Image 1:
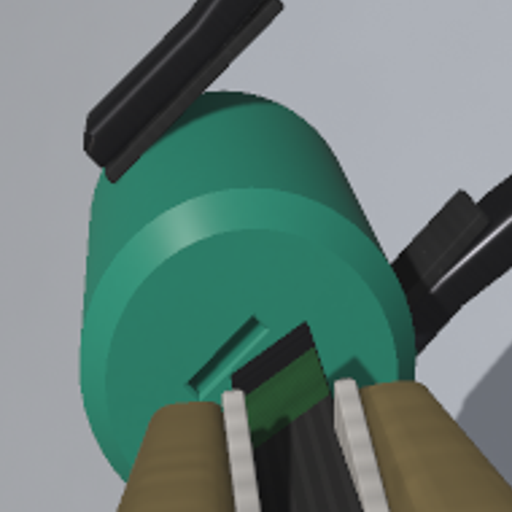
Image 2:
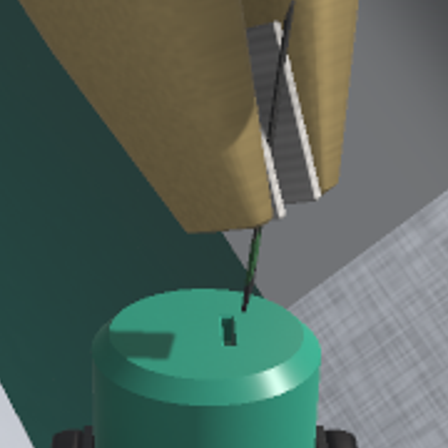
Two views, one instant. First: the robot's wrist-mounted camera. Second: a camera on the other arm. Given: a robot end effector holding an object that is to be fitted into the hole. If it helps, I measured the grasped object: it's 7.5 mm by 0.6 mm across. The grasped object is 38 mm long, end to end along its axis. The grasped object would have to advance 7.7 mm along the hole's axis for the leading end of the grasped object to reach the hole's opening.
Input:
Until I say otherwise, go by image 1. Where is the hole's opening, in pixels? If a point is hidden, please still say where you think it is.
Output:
[226, 357]

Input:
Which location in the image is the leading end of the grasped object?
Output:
[270, 350]

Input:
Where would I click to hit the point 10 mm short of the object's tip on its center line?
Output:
[288, 427]

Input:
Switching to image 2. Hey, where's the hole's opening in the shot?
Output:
[227, 330]

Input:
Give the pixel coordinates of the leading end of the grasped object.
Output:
[247, 298]

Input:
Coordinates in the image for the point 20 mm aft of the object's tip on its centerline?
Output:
[268, 156]

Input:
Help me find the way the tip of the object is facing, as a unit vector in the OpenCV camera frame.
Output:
[-0.09, 0.83, 0.55]

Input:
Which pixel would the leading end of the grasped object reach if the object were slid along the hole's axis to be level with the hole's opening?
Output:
[245, 350]

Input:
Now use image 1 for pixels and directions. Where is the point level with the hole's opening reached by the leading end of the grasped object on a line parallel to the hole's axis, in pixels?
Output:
[256, 294]

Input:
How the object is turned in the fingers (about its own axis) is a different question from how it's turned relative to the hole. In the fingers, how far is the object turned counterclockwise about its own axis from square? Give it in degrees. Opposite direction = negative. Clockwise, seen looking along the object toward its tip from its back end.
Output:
29

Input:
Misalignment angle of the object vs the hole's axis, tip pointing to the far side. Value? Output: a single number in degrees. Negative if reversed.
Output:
6

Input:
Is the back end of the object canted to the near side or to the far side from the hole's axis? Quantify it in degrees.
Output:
6 degrees to the near side

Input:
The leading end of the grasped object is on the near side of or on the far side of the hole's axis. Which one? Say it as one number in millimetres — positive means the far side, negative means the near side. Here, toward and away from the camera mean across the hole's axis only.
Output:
-4.9

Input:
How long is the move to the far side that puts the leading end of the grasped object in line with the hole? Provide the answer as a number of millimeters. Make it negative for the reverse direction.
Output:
4.9

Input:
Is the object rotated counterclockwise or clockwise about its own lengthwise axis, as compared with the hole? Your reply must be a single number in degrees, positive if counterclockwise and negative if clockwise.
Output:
-11

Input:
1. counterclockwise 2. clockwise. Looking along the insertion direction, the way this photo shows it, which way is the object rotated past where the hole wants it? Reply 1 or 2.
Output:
2

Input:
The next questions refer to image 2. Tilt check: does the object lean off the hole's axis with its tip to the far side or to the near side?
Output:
Far side

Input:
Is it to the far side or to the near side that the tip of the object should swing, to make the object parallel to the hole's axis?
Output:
Near side
